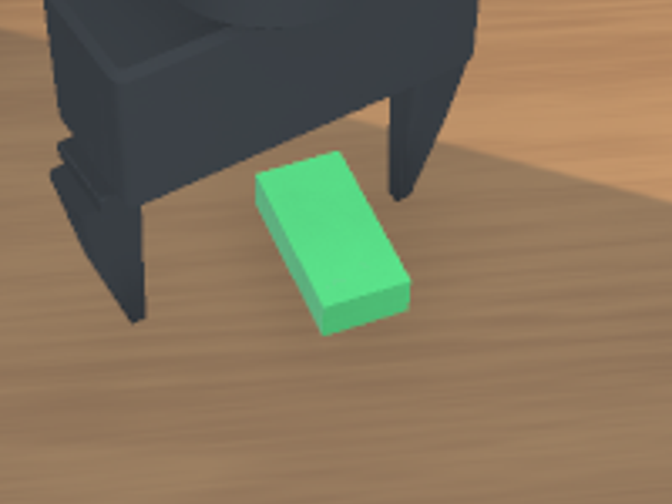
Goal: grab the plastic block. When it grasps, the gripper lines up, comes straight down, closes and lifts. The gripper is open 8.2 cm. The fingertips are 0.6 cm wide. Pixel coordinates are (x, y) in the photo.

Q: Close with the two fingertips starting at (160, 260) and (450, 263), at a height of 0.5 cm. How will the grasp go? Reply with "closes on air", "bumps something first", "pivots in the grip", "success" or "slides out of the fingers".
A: success
